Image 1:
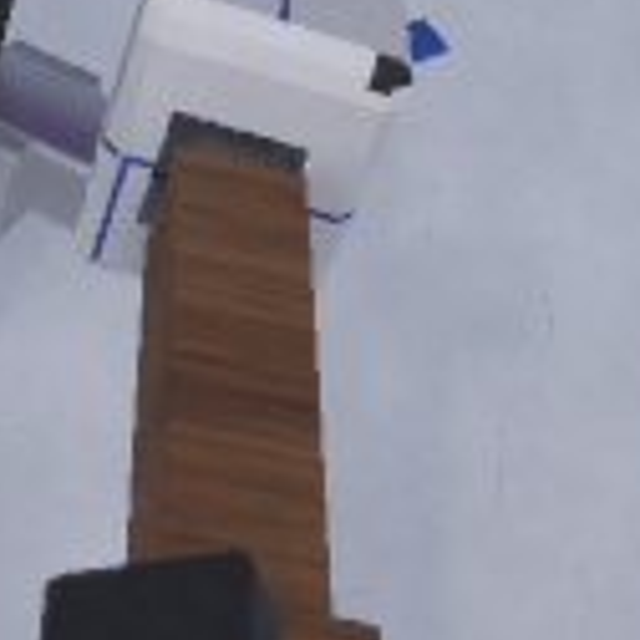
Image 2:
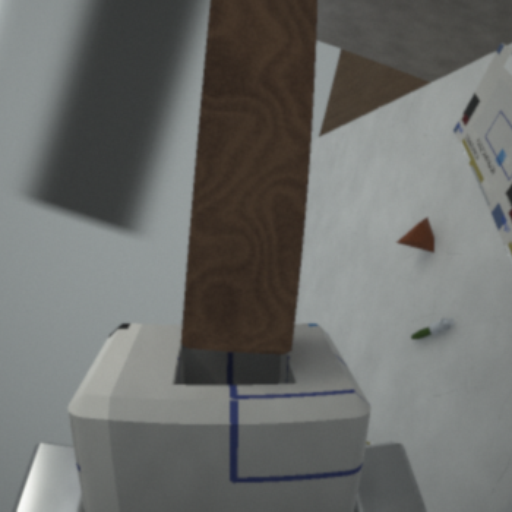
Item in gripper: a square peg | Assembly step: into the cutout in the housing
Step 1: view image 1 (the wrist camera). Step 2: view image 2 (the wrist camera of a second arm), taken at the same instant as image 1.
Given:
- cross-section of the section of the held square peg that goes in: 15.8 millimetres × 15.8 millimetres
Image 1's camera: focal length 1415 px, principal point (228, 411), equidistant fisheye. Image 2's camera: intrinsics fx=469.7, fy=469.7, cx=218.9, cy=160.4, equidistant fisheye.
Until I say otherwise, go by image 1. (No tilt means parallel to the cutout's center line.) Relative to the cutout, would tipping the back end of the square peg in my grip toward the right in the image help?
No
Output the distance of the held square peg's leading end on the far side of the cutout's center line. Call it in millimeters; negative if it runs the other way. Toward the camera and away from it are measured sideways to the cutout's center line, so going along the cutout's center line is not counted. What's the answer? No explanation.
0.1
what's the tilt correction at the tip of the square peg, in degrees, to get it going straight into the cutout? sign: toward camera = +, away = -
-6°
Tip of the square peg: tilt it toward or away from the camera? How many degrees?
Away, 6°
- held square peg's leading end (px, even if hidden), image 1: (224, 205)
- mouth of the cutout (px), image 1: (221, 188)
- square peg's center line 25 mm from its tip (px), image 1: (223, 349)
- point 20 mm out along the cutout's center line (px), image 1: (210, 283)
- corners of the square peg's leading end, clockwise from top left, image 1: (185, 149), (295, 176), (260, 257), (154, 233)
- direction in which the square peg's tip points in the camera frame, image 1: [0.00, -0.74, 0.67]
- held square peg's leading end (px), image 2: (233, 337)
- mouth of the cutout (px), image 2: (233, 358)
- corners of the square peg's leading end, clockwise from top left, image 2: (192, 322), (272, 327), (283, 354), (187, 348)
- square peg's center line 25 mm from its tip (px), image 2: (247, 179)
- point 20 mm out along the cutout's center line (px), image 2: (234, 237)
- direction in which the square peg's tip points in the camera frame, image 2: [-0.08, 0.99, -0.06]
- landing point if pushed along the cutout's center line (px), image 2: (233, 357)
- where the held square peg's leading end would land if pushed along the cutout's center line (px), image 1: (225, 189)
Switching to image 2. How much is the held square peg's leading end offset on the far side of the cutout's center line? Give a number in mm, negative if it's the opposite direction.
0.6
